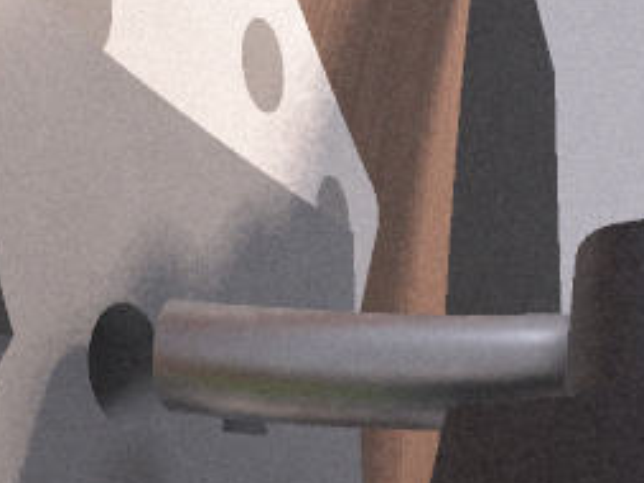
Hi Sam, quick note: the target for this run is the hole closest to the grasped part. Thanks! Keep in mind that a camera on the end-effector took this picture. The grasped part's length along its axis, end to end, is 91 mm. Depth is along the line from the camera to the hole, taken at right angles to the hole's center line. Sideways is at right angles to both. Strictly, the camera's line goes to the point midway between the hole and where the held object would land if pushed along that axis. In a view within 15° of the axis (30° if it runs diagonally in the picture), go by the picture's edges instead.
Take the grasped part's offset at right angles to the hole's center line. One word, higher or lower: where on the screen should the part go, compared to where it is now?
lower

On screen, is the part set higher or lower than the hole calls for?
higher

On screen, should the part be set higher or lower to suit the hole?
lower

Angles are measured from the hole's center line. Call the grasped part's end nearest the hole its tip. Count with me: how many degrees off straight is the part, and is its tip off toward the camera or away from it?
14 degrees, toward the camera.

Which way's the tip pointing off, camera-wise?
Toward the camera.

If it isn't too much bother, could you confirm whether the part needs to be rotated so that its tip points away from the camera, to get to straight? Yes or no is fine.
Yes

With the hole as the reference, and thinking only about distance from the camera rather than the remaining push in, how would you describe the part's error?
Closer to the camera than the target

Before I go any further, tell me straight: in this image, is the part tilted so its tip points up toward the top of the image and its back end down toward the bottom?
Yes
